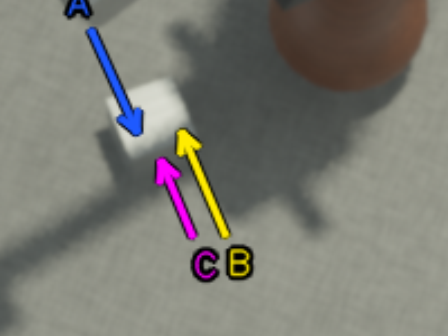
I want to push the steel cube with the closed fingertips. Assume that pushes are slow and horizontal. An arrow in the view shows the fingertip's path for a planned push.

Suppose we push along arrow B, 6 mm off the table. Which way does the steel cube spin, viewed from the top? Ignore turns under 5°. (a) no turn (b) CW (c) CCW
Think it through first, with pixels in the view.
The push goes from (225, 235) to (182, 133).
In the view, it goes mostly up.
The center of mass is at (151, 130). Projected to the push's height, it's at (151, 138).
The push's line passes right of the center of mass.
Pushing up, right of the center of mass, turns it counterclockwise.
Answer: c
